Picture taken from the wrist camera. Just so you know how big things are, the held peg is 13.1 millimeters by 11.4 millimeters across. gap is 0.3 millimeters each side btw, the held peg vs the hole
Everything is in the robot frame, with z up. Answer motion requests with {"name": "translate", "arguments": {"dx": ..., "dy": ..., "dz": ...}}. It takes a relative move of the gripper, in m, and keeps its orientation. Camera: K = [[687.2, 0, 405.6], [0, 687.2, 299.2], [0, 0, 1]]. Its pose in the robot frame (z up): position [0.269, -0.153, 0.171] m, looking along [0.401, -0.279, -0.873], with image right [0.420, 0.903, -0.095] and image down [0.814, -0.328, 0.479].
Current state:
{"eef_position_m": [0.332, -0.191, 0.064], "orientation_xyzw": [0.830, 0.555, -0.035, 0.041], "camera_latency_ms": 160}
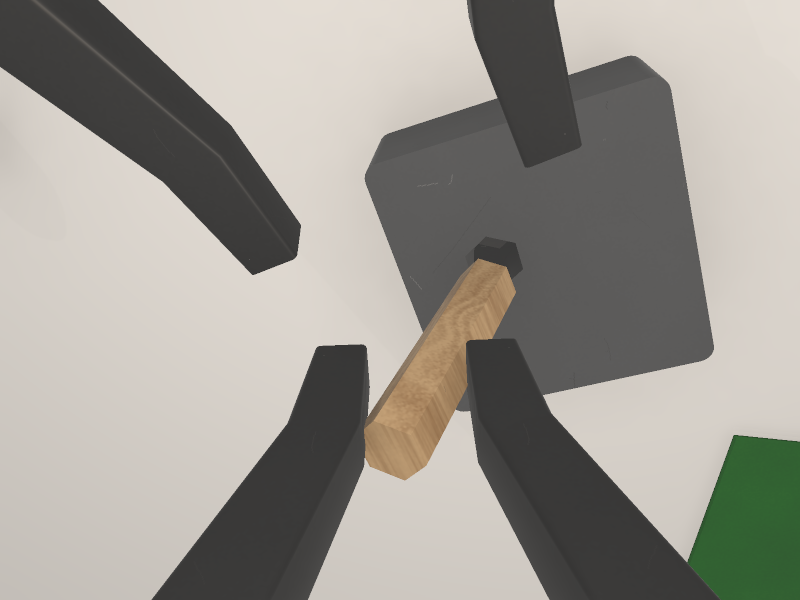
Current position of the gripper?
[0.332, -0.191, 0.064]
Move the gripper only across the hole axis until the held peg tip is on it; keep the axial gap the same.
{"name": "translate", "arguments": {"dx": -0.001, "dy": 0.002, "dz": 0.000}}
